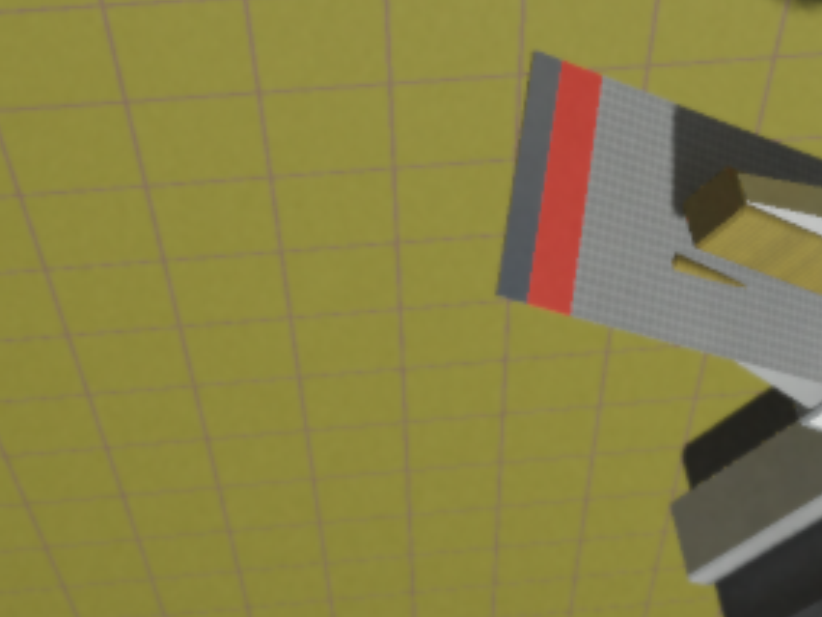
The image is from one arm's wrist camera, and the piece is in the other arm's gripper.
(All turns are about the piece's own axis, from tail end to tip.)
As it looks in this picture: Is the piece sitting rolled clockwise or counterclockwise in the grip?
clockwise

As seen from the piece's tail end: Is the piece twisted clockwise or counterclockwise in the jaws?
counterclockwise

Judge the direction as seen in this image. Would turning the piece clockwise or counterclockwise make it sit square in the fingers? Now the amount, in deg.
30° counterclockwise
